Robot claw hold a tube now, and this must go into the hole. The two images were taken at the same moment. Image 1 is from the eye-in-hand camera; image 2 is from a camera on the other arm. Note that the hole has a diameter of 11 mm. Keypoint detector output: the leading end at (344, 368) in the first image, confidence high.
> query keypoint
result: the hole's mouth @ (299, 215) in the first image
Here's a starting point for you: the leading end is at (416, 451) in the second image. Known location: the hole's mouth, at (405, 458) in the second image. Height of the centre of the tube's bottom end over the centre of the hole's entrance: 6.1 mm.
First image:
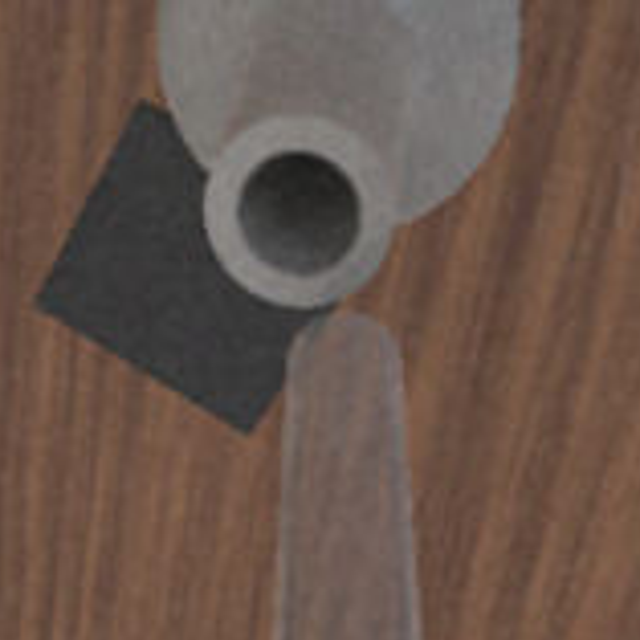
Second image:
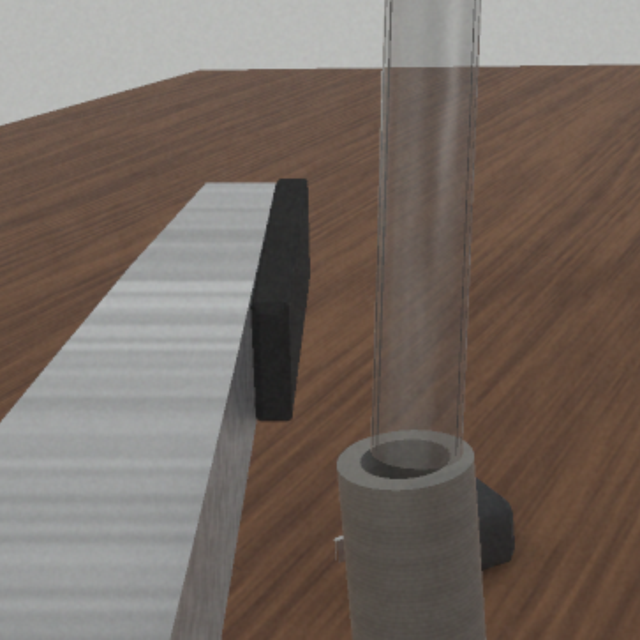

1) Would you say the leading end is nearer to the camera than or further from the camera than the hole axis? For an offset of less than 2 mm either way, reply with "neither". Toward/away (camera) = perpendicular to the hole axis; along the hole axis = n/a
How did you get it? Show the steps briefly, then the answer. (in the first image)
The first image: leading end at (344, 368), hole at (299, 215)
The second image: leading end at (416, 451), hole at (405, 458)
Let g be the gap along the axis, d the offset away from the first image's camera, and s the offset to the right in the first image
s ≈ 6.5 mm
In the first image it looks 11.1 mm out along the axis: 0.41 g + 0.91 d - 0.04 s = 11.1
In the second image it looks 0.7 mm out along the axis: 0.91 g - 0.37 d - 0.19 s = 0.7
Solving: g = 6.1 mm, d = 9.7 mm
=> further

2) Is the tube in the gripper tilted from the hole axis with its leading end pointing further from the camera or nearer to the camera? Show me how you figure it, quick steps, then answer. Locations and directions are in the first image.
If it were straight, the tube would be seen about 28° from end-on
It's seen about 23° from end-on
Its tail end leans 28 - 23 = 5° nearer to the camera, so its leading end points further from the camera
=> further
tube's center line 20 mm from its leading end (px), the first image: (345, 471)
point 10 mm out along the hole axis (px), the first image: (286, 267)
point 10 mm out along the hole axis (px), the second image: (399, 380)
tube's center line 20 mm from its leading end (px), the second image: (422, 275)
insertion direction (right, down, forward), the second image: [0.07, 0.98, 0.21]
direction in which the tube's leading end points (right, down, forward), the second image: [-0.03, 0.99, 0.15]
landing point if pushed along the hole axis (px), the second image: (420, 502)
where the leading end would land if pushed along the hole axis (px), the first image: (349, 335)
